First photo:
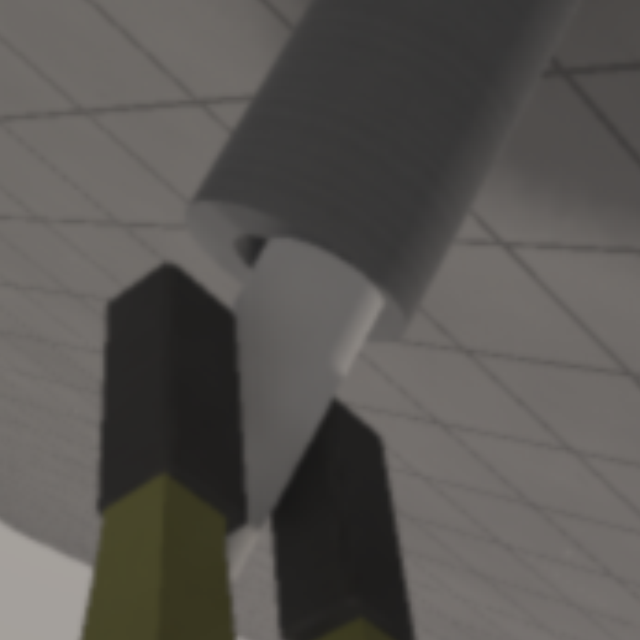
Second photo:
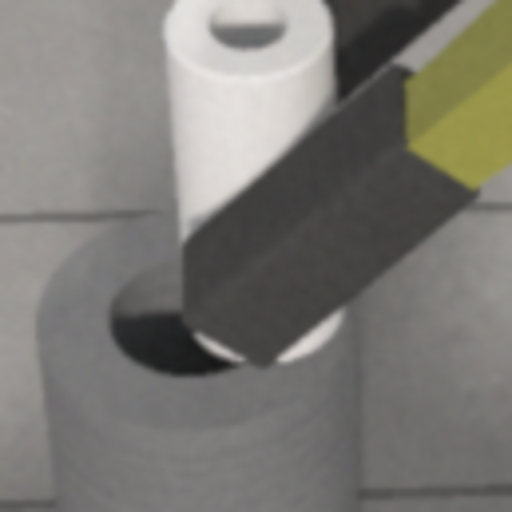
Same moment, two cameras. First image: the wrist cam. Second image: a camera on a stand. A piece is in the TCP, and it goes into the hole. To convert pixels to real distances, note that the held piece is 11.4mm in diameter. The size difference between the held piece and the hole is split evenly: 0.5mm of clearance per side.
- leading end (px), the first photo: [324, 274]
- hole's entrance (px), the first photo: [292, 274]
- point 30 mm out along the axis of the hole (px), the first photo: [126, 568]
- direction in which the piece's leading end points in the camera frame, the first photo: [0.50, -0.82, 0.28]
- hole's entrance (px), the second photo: [194, 316]
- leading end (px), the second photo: [265, 306]
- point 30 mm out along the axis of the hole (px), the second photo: [169, 4]
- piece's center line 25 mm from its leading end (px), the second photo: [250, 51]
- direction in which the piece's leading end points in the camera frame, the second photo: [-0.06, 0.70, 0.71]
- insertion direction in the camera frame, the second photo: [-0.06, 0.70, 0.71]
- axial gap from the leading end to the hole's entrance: 0 mm
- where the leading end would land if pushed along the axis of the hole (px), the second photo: [265, 308]
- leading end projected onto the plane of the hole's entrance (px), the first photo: [324, 273]
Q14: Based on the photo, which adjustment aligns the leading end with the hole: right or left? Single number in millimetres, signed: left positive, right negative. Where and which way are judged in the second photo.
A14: 5
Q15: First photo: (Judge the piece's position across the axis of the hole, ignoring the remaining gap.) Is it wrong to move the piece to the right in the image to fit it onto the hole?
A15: Yes
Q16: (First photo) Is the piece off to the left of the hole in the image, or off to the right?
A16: It's off to the right.
